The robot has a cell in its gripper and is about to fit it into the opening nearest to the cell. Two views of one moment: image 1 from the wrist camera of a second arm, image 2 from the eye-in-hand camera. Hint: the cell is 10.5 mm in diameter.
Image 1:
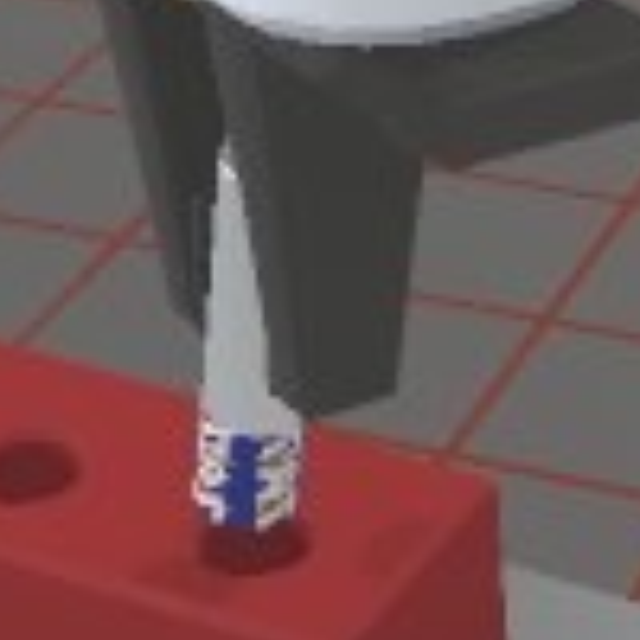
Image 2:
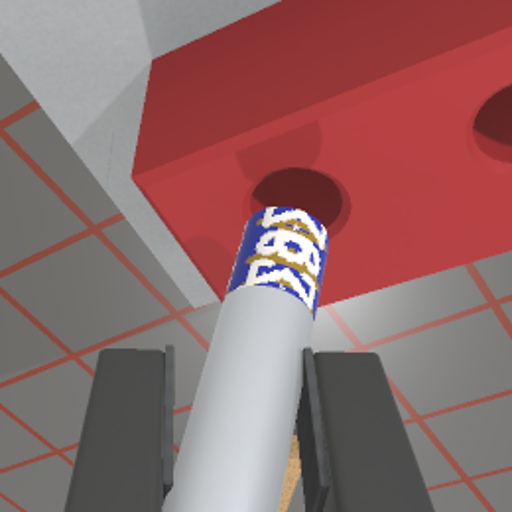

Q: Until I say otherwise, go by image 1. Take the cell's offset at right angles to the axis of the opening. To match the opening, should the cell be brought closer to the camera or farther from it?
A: Farther

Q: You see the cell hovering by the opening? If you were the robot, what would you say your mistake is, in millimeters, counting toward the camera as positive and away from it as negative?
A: +1.8 mm

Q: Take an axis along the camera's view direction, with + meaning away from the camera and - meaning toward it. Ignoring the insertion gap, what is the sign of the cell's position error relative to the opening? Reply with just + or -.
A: -

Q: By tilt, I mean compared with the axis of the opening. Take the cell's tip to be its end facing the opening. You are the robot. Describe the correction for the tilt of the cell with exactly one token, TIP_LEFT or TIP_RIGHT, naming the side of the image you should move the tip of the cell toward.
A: TIP_RIGHT

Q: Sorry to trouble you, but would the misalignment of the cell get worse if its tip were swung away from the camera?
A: Yes
